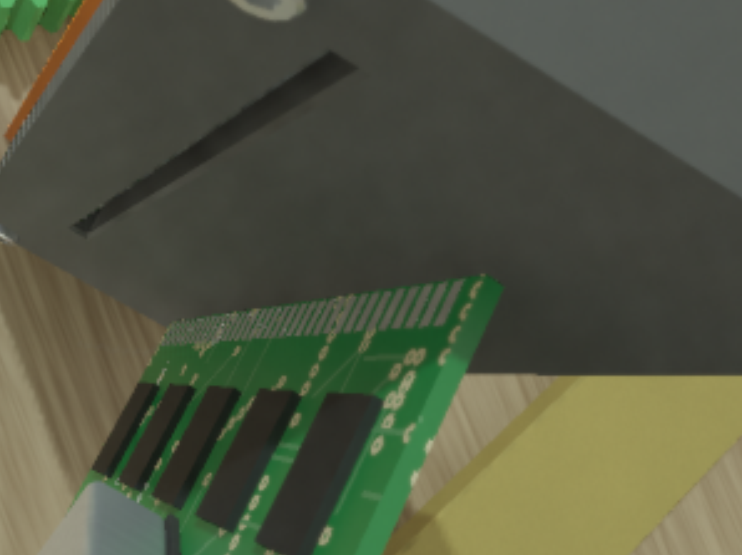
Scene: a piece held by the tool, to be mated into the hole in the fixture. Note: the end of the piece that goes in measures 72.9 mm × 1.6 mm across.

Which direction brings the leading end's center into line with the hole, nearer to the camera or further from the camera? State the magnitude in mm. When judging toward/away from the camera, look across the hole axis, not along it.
Nearer, 14 mm
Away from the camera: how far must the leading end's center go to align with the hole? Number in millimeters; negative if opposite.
-14
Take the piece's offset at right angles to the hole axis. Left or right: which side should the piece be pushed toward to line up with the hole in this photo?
left
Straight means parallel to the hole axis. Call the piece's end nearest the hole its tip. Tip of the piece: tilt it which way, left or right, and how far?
2° to the left
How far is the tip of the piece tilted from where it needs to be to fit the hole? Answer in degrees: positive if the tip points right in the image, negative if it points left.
+2°
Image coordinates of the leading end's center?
[282, 308]
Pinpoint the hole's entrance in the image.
[161, 181]
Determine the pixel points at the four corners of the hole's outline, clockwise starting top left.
[73, 228], [321, 61], [350, 79], [87, 236]
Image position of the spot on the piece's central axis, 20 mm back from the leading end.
[189, 487]
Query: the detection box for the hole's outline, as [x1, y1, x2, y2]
[73, 61, 350, 236]
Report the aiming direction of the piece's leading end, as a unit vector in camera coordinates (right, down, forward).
[0.49, -0.83, 0.26]
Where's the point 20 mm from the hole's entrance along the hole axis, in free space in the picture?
[58, 380]
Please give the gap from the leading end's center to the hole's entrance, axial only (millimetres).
2 mm
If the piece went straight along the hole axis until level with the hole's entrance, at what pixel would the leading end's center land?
[291, 289]
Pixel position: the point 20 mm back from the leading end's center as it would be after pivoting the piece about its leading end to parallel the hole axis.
[197, 491]
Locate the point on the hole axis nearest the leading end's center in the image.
[150, 202]
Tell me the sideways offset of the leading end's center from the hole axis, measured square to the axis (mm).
21 mm
